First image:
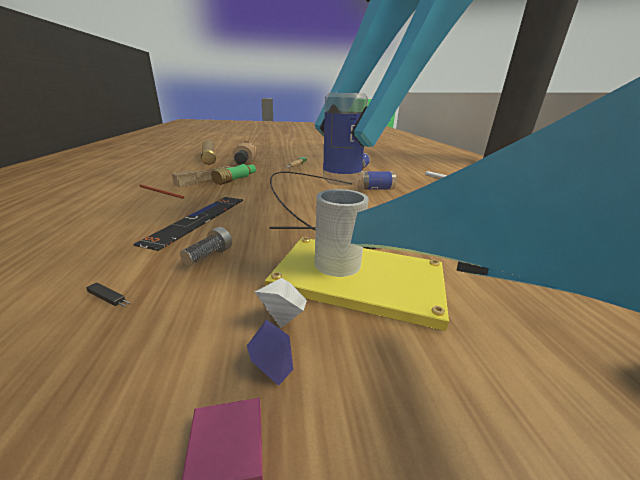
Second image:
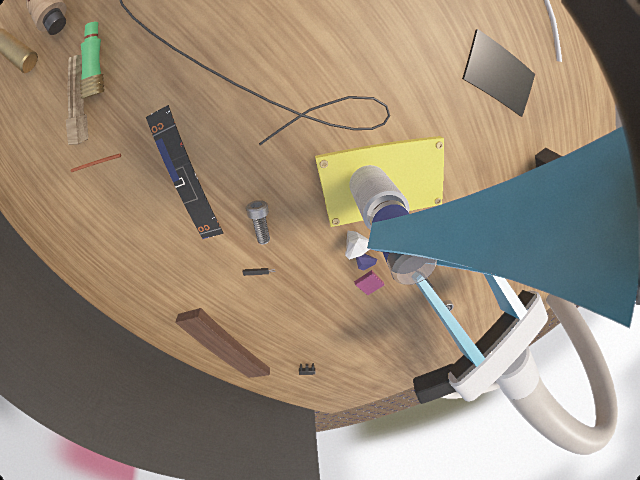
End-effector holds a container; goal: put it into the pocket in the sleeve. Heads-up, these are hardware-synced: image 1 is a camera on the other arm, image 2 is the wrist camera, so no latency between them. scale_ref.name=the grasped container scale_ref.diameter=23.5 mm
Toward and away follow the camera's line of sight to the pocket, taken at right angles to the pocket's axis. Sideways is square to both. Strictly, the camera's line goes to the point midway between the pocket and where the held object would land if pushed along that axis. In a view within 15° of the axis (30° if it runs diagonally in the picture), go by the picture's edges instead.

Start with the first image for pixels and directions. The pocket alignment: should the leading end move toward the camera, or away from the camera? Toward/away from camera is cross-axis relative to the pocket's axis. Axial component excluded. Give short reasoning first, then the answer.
The first image: leading end at (341, 180), pocket at (342, 196)
The second image: leading end at (387, 215), pocket at (386, 213)
Let g be the gap along the axis, d the offset away from the first image's camera, and s the offset to the right in the first image
s ≈ -1.1 mm
In the first image it looks 9.6 mm out along the axis: 0.95 g + 0.31 d = 9.6
In the second image it looks 1.4 mm out along the axis: 0.58 g - 0.8 d + 0.15 s = 1.4
Solving: g = 8.7 mm, d = 4.3 mm
=> Toward
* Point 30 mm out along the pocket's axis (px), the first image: (346, 146)
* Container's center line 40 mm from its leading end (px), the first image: (345, 110)
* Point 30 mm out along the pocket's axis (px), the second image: (402, 240)
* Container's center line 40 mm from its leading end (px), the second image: (410, 258)
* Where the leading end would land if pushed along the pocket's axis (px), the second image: (383, 208)
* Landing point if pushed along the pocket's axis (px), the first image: (340, 194)
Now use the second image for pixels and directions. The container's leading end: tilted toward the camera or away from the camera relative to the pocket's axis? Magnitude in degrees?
0°
